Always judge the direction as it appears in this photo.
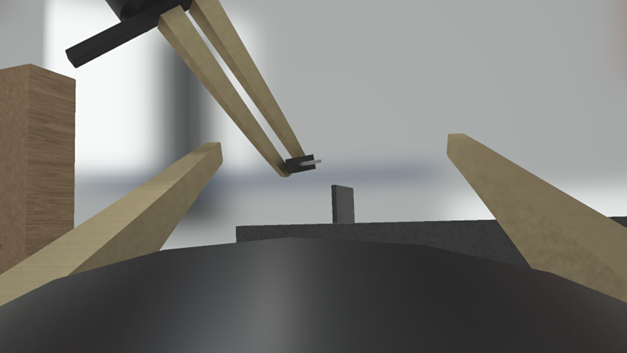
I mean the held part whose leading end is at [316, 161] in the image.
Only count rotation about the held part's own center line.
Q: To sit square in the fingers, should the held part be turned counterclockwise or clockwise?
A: Counterclockwise
